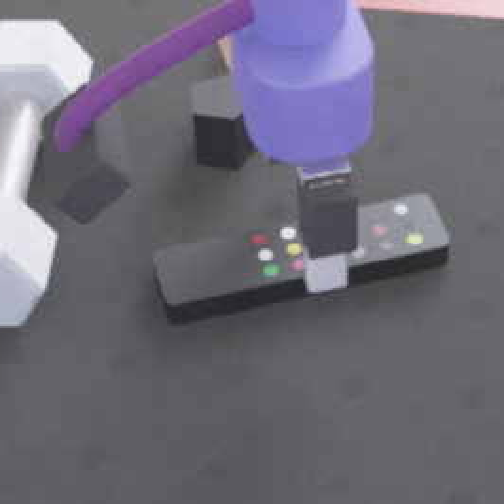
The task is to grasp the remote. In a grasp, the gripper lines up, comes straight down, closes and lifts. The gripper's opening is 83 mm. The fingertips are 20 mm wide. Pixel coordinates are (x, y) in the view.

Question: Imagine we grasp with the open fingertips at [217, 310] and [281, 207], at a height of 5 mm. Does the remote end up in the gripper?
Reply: No
